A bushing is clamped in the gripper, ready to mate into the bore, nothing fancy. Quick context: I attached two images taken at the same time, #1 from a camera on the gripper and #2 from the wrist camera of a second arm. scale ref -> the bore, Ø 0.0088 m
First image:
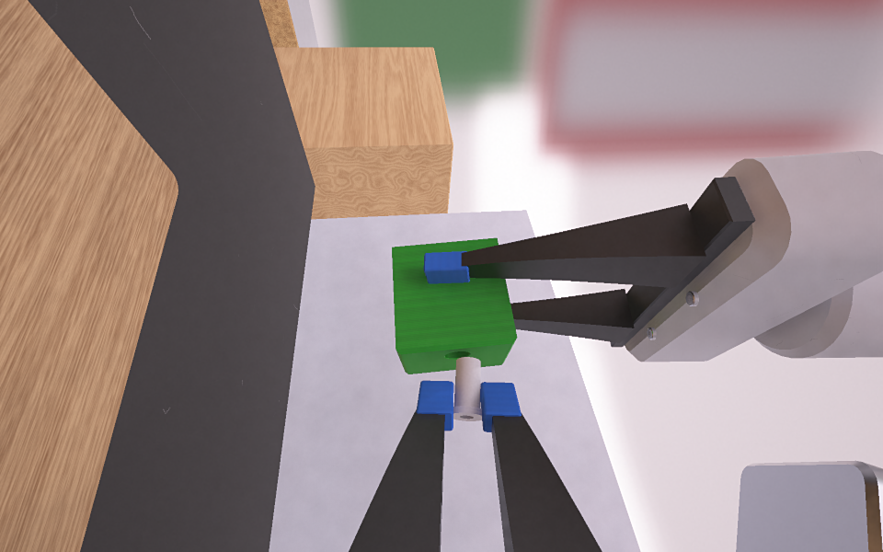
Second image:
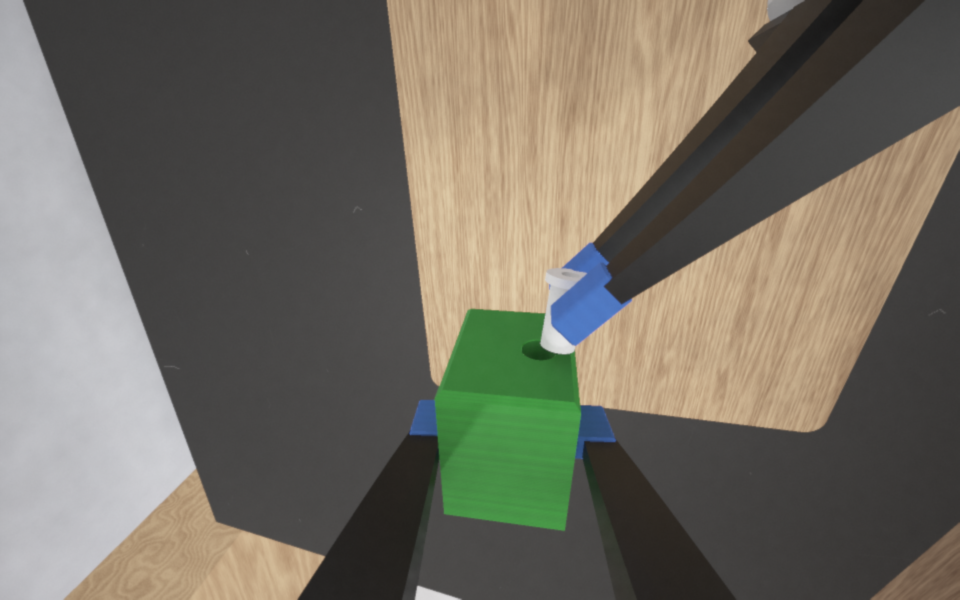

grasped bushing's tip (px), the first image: (468, 361)
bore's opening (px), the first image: (457, 355)
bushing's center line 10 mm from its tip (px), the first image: (467, 391)
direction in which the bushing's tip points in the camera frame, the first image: [0.07, -0.83, 0.55]
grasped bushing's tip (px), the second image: (557, 345)
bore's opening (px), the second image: (539, 349)
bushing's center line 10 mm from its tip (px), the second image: (564, 307)
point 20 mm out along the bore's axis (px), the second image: (544, 278)
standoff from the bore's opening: 3.6 mm
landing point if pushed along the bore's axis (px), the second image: (556, 358)
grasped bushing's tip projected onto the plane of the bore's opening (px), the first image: (467, 351)

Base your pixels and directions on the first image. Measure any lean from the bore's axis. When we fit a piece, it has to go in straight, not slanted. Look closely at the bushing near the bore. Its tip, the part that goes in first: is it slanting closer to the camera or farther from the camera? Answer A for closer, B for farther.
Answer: B

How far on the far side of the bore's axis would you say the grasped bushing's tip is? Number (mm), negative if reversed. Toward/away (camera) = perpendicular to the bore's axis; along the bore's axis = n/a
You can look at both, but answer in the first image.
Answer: -4.0

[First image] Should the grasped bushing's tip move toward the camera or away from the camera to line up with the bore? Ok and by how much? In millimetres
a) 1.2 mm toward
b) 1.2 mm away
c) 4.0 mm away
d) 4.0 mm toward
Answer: c
